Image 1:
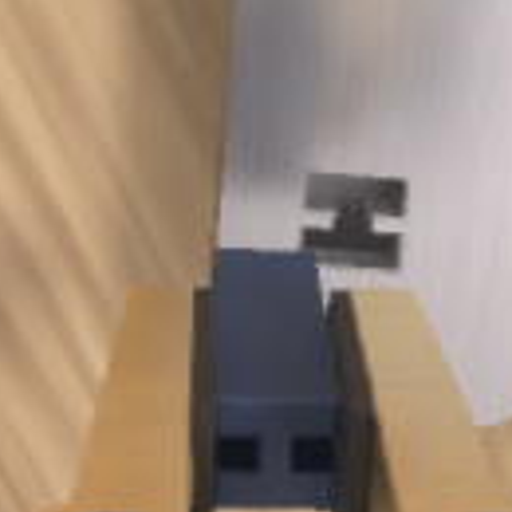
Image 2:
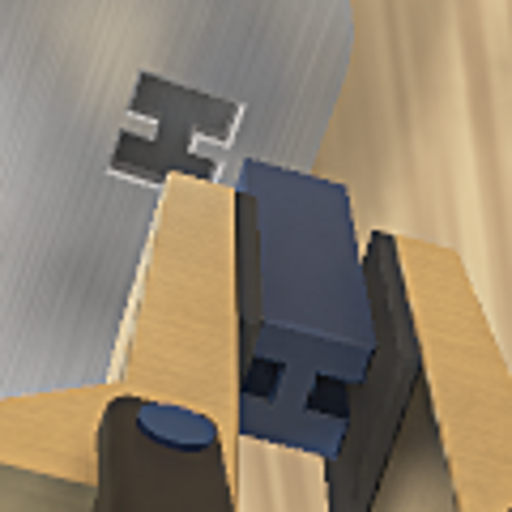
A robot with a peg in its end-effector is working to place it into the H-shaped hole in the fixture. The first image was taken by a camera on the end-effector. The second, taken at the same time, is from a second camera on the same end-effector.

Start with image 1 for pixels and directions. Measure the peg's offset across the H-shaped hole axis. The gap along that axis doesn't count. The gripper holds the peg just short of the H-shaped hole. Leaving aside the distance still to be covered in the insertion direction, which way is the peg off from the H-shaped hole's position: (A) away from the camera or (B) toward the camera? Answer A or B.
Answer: B
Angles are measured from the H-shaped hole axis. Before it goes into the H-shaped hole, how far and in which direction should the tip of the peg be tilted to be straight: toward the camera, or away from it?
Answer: 5° toward the camera
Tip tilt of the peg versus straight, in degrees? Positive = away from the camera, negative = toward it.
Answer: +5°
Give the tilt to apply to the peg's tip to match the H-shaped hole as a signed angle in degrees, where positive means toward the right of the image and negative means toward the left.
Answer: +2°
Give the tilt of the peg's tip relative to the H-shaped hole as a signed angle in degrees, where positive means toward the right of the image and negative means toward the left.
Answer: -2°
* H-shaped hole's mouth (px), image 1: (352, 223)
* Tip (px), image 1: (263, 295)
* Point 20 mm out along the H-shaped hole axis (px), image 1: (360, 300)
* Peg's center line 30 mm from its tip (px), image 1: (273, 418)
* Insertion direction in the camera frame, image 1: [0.00, -0.36, 0.93]
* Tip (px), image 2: (280, 217)
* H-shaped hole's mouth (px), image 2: (174, 137)
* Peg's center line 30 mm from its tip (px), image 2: (291, 348)
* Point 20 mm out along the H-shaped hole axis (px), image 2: (181, 188)
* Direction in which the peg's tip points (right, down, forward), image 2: [-0.04, -0.29, 0.96]
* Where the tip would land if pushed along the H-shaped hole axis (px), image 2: (263, 164)
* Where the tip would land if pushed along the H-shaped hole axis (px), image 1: (264, 219)
